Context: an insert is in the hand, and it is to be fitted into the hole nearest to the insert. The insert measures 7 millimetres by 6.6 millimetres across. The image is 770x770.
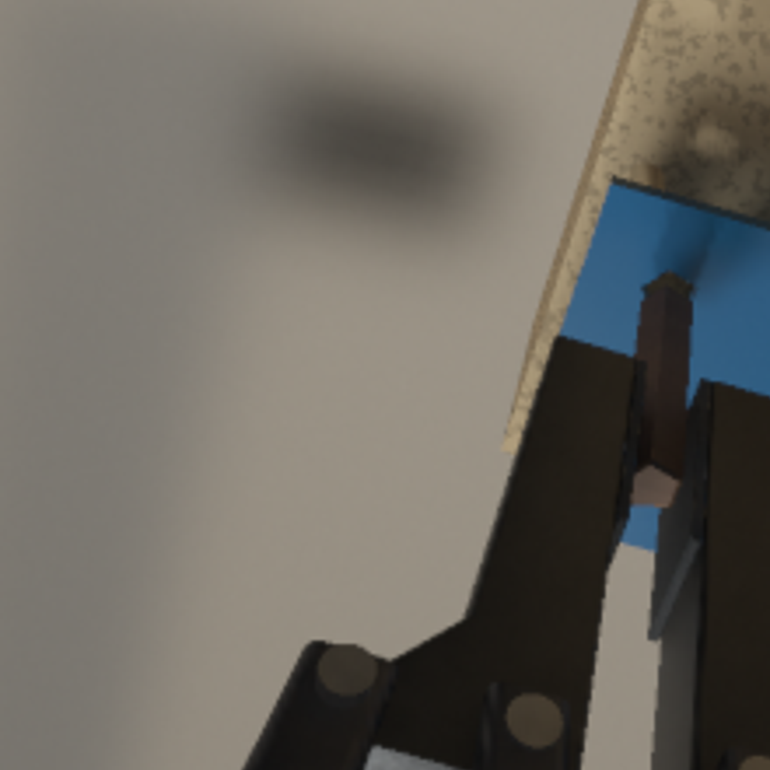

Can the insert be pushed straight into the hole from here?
Yes. It's lined up and straight, so slide it straight in.
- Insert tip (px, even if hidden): (667, 306)
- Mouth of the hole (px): (669, 295)
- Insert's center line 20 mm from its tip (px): (658, 404)
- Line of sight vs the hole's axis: 35°
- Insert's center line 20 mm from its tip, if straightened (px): (658, 405)
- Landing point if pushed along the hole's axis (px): (668, 295)
